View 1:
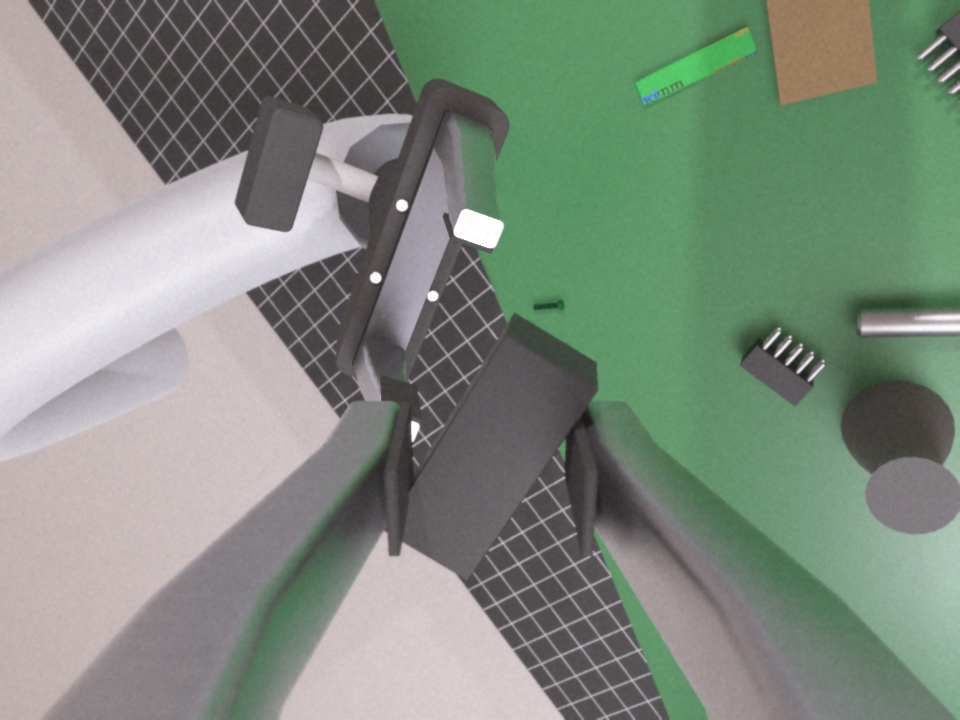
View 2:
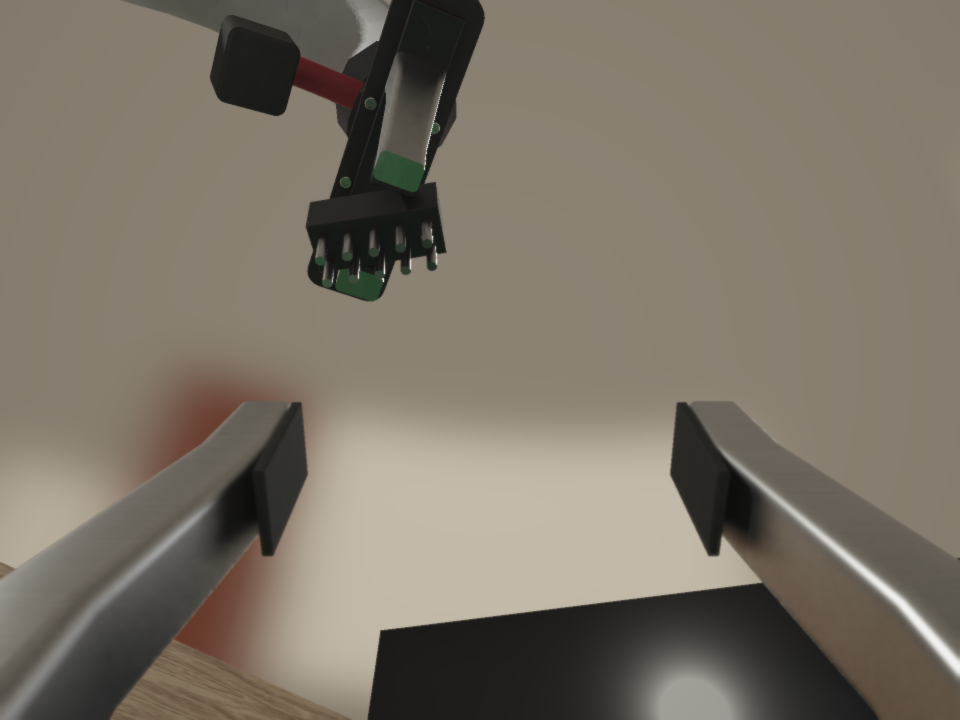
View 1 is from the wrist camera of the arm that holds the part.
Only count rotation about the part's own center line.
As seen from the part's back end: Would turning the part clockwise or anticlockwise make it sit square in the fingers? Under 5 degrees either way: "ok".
Anticlockwise
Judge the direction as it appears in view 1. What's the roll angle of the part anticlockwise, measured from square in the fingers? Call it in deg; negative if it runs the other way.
-30
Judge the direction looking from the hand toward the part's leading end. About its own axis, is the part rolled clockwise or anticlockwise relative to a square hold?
Clockwise
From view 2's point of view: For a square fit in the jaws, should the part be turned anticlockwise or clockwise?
Clockwise
